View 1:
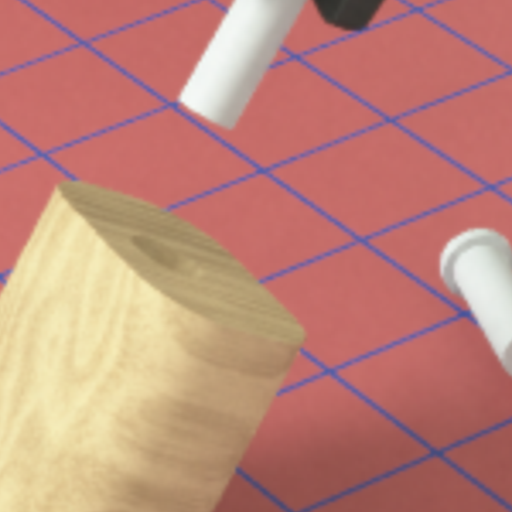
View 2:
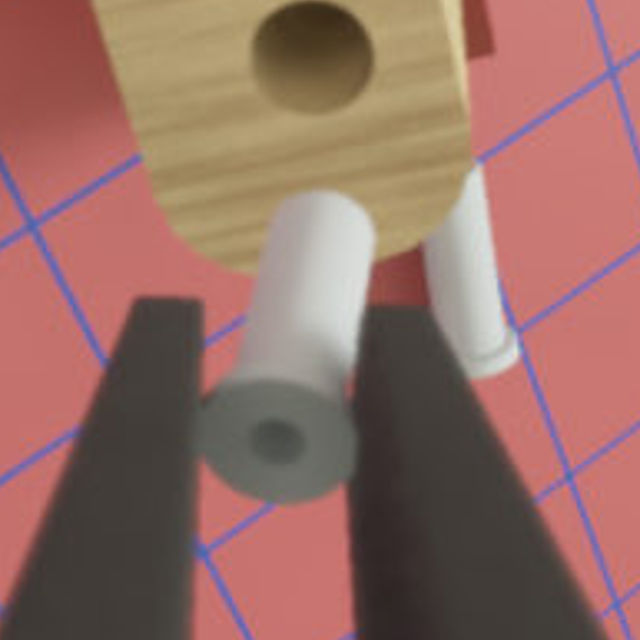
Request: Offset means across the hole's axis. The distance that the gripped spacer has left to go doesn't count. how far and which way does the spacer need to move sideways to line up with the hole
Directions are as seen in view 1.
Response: 4.3 mm right

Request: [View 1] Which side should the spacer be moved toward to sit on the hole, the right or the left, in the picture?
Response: right

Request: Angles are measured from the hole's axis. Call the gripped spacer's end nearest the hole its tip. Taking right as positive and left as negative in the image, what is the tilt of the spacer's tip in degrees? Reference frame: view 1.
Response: -2°

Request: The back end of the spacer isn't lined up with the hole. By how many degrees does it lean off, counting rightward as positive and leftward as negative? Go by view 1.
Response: +2°

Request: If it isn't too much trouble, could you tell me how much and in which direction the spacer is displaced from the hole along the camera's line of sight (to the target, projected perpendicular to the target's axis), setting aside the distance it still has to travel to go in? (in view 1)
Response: 6.0 mm away from the camera

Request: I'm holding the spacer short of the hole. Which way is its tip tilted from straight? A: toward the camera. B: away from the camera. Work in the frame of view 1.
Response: A

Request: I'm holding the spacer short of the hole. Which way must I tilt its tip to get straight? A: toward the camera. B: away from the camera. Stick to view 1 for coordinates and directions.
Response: B
